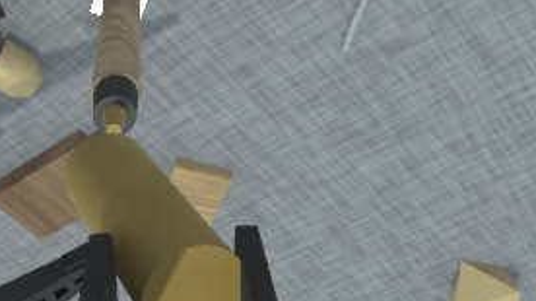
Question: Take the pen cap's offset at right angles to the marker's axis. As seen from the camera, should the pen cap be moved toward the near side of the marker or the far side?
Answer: far
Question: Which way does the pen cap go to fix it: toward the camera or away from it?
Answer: Away from the camera, 12.5 mm.
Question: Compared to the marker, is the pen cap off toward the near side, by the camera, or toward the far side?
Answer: Toward the near side, 12.5 mm.
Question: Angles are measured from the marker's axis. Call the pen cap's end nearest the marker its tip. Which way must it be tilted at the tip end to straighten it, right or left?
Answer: right
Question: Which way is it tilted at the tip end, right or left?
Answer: left
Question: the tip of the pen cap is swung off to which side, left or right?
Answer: left
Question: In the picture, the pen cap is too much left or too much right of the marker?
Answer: Too much left
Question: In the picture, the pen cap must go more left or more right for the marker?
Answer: More right
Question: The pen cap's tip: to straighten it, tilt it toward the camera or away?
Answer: Toward, by 4°.
